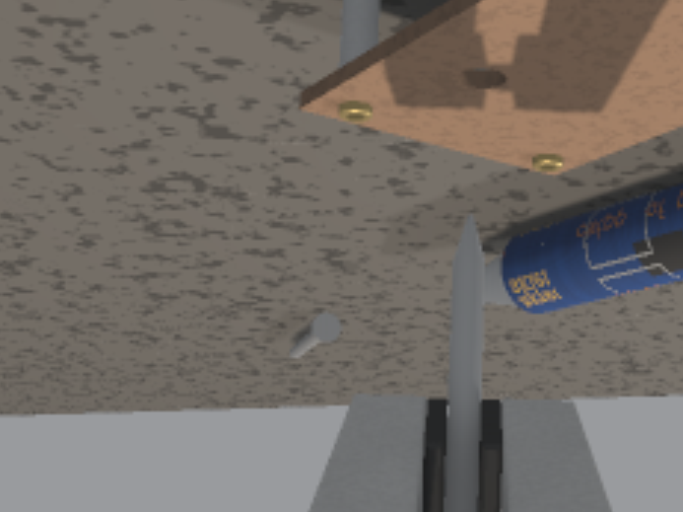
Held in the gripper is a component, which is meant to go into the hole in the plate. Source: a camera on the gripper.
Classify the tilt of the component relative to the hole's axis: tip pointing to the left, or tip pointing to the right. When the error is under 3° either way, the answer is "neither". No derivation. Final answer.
neither
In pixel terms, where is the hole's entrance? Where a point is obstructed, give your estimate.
(481, 78)
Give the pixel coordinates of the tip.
(470, 215)
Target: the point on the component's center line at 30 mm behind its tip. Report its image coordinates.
(462, 465)
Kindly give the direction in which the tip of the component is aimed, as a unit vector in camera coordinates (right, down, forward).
[0.03, -0.97, 0.24]
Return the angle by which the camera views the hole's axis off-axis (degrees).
68°
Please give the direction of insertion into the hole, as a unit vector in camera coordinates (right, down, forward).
[0.03, -0.97, 0.24]
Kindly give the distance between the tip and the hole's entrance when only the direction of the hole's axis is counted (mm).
17.6 mm
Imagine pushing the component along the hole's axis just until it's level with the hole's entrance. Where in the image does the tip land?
(474, 78)
